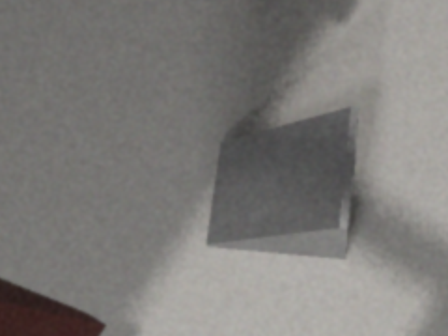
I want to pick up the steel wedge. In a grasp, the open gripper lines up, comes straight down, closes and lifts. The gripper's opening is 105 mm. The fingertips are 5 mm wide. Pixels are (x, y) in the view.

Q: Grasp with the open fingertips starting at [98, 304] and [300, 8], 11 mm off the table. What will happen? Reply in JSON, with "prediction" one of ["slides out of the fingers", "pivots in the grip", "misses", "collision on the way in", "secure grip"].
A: {"prediction": "misses"}
